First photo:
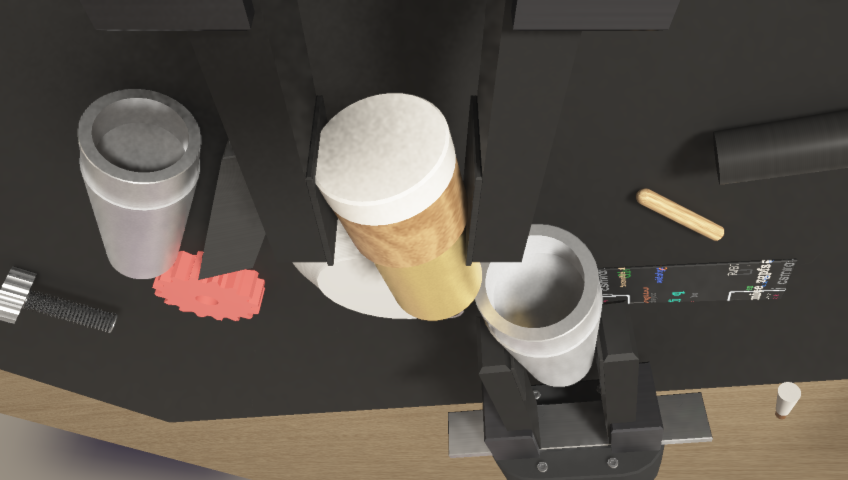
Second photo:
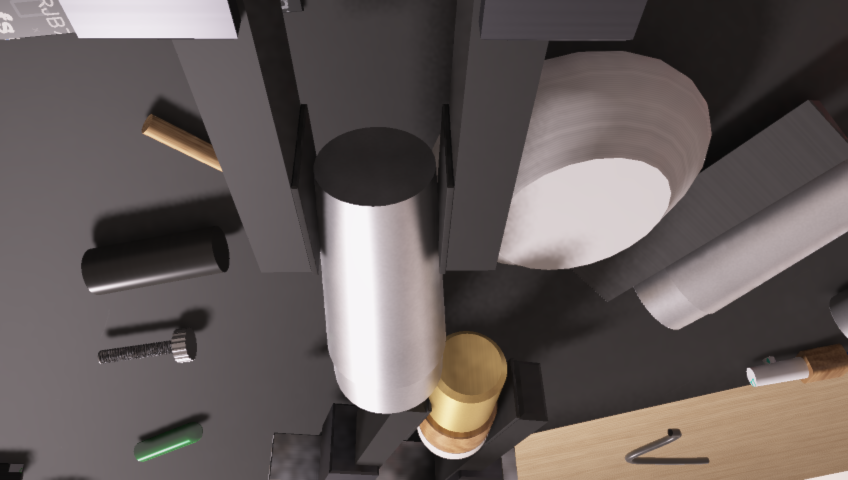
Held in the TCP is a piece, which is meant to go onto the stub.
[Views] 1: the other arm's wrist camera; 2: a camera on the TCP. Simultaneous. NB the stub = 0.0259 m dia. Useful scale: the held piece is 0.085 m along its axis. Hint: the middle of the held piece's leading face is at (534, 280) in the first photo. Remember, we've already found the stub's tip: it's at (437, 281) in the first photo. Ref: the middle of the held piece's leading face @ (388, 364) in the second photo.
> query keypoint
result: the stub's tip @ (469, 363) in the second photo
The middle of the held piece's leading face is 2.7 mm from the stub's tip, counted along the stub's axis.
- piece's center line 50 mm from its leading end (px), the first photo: (550, 328)
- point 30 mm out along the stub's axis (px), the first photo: (457, 325)
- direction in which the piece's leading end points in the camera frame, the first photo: [-0.27, -0.39, -0.88]
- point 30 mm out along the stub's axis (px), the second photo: (480, 322)
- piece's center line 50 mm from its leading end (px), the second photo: (381, 264)
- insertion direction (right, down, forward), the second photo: [-0.05, 0.57, 0.82]
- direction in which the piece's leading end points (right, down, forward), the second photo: [0.00, 0.68, 0.73]
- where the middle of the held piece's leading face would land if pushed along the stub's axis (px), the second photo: (388, 367)
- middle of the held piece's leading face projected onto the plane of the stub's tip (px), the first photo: (533, 275)
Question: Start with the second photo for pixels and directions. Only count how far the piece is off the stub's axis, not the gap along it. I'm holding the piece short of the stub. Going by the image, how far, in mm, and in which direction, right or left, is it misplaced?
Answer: 26.1 mm, left
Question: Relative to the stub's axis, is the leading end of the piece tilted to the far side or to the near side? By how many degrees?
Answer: near side, 8°
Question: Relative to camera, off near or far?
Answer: Near
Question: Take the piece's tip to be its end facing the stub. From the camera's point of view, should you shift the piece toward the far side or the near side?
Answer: The far side
